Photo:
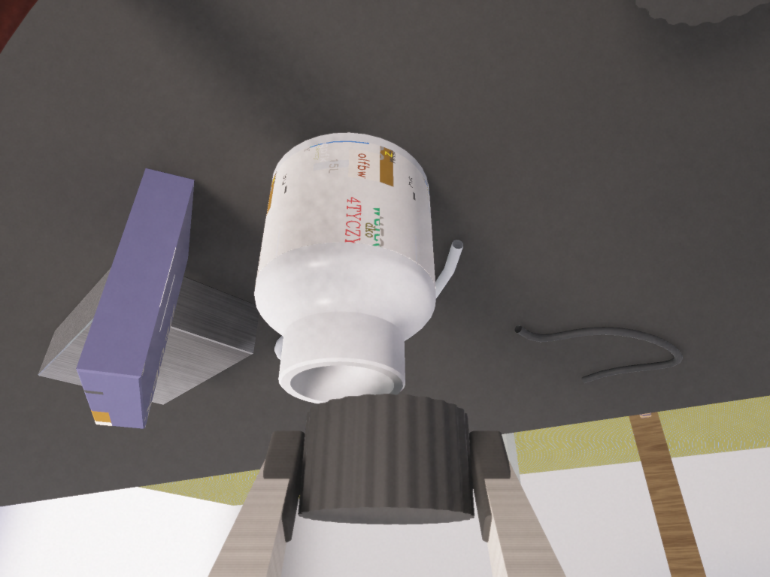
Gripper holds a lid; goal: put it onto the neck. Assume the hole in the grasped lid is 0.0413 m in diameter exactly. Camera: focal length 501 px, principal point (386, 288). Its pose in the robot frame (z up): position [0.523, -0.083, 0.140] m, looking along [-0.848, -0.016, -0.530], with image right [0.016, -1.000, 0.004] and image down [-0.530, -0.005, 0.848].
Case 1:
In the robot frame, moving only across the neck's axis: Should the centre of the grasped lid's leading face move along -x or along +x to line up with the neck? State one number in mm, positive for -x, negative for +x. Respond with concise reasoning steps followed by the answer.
Move right ≈ -13.9 mm, along [-0.03, -1.00, 0.00]
Move farther from the camera ≈ 5.9 mm, along [-1.00, 0.03, 0.00]
x: -13.9 × -0.03 + 5.9 × -1.0 = -5.5 mm
Answer: 5.5
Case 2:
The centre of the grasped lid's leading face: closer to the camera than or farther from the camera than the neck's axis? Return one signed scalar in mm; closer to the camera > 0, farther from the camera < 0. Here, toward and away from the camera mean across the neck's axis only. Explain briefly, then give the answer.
Leading end at (387, 418), neck at (342, 386)
Gap along the axis ≈ 12.2 mm
Pushed straight on, it lands at (387, 379)
Its miss has a component of 7.0 px closer to the camera
Scale that way ≈ 1.18 px/mm
Offset = 7.0 / 1.18 = 5.9 mm
Answer: 5.9
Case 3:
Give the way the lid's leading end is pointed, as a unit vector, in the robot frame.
[0.04, -0.01, -1.00]
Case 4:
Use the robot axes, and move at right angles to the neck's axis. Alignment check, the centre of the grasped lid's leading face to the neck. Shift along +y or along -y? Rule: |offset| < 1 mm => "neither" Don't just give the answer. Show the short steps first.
Move right ≈ -13.9 mm, along [-0.03, -1.00, 0.00]
Move farther from the camera ≈ 5.9 mm, along [-1.00, 0.03, 0.00]
y: -13.9 × -1.0 + 5.9 × 0.03 = 14.1 mm
Answer: +y
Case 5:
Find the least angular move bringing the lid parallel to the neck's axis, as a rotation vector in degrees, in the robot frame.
[1, 2, 0]
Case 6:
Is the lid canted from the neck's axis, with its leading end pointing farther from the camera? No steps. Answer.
No
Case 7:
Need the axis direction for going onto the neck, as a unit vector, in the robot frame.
[0.00, 0.00, -1.00]
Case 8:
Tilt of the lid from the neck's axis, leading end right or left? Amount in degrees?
1 degree right
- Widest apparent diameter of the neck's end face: 122 px
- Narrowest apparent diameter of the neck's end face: 44 px
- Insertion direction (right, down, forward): [0.00, -0.85, 0.53]
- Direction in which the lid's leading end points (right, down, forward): [0.01, -0.87, 0.50]
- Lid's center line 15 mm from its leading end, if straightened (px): (387, 471)
